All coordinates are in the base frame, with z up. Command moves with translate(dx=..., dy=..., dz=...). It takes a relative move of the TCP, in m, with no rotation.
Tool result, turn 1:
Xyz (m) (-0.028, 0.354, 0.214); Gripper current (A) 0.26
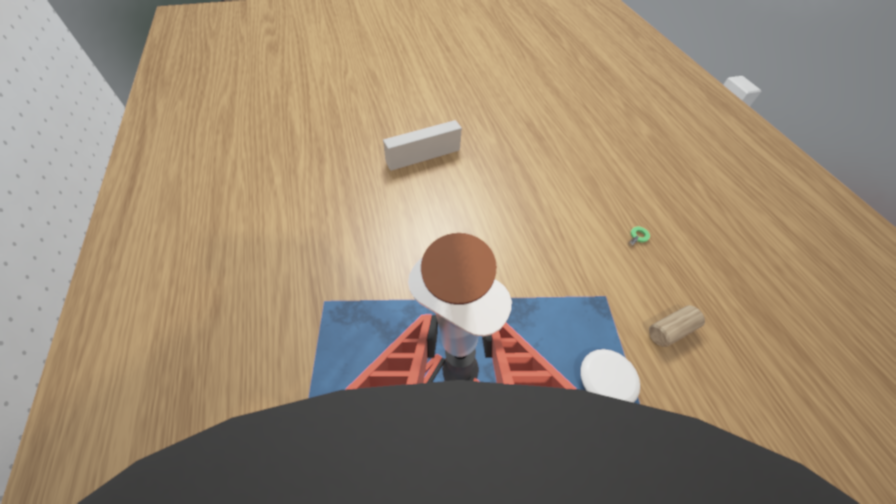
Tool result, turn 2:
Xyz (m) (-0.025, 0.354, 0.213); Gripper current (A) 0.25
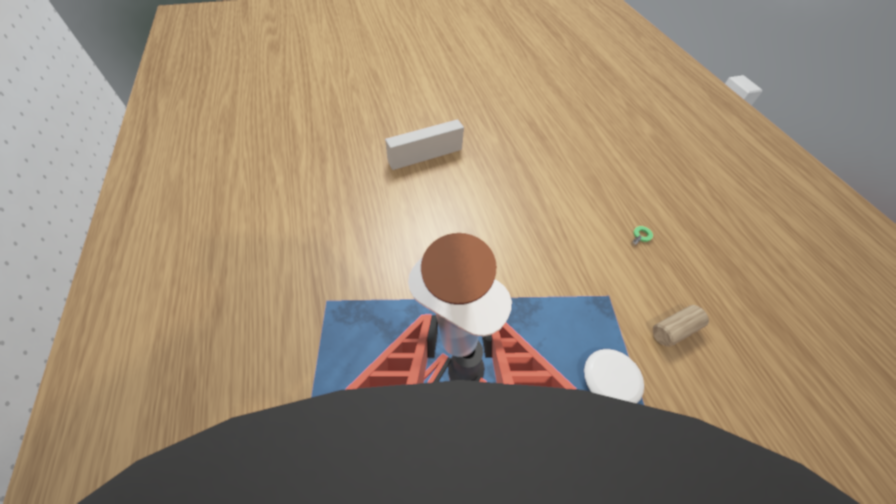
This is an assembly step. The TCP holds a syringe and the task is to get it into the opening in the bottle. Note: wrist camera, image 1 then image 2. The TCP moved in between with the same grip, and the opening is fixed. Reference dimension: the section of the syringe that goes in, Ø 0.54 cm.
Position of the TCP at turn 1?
(-0.028, 0.354, 0.214)
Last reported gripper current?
0.25 A
